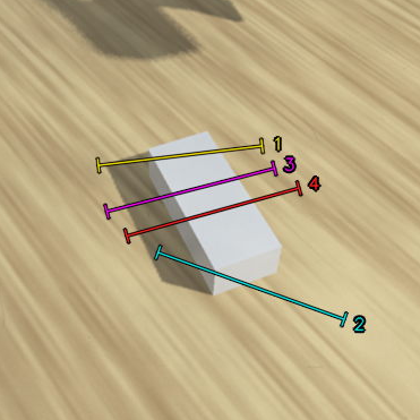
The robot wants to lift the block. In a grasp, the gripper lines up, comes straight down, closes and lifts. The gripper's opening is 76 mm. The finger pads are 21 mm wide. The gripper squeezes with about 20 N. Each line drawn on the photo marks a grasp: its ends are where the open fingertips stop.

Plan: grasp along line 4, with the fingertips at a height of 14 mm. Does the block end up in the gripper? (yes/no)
yes
